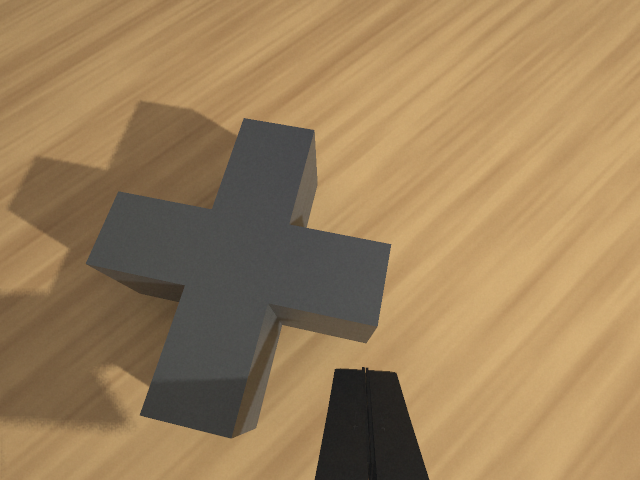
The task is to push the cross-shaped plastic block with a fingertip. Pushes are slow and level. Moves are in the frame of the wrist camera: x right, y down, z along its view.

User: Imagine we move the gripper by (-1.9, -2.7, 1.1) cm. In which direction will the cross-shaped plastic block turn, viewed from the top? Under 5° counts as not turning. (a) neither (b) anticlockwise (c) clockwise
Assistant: b

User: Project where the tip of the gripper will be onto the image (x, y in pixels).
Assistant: (292, 270)

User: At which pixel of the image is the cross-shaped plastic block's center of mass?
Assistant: (249, 272)
